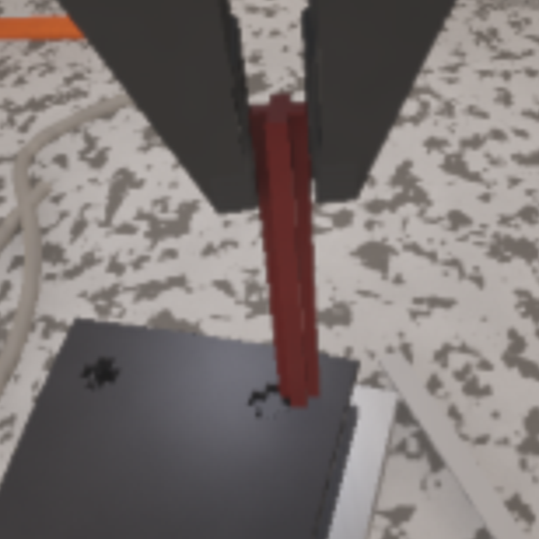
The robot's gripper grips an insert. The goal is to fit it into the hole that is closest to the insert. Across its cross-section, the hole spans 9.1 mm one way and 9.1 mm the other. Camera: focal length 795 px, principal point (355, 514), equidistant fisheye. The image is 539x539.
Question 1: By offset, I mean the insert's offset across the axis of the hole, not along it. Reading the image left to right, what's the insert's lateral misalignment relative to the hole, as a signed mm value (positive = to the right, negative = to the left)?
+7.0 mm

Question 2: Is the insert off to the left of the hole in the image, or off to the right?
It's off to the right.

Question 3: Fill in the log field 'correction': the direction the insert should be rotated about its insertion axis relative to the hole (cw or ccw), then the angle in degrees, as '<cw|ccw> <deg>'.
cw 11

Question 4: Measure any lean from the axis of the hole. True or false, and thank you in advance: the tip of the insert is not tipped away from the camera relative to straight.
True
